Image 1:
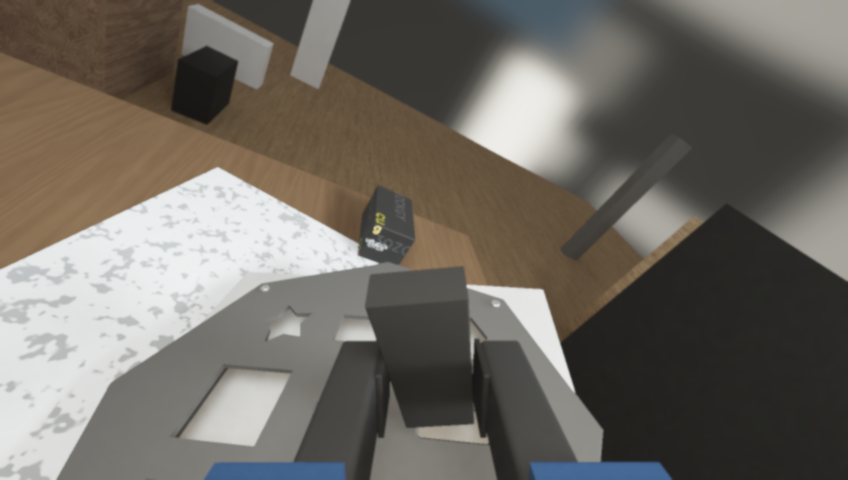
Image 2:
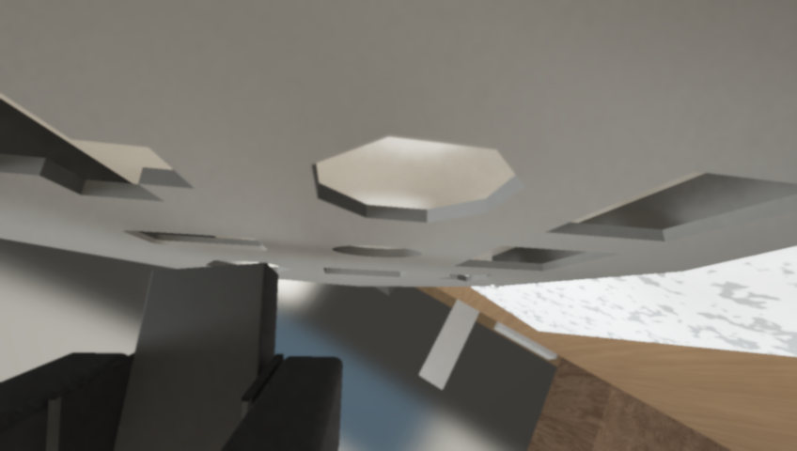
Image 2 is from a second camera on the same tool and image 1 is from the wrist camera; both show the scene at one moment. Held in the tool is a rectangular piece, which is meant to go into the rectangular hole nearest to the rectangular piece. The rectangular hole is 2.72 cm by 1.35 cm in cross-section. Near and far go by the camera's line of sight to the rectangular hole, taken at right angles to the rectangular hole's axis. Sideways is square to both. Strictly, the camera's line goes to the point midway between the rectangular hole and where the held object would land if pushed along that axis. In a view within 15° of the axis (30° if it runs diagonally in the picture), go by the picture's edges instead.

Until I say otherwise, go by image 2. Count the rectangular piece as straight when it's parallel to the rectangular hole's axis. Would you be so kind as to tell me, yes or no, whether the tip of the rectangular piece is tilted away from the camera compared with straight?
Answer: Yes
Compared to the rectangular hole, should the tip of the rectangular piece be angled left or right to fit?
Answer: Right.
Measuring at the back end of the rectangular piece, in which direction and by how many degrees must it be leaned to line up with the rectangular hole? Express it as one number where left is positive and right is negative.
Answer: +2°
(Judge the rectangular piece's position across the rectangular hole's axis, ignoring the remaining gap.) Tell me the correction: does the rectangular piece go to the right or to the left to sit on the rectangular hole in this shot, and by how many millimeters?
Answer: To the left, 5 millimeters
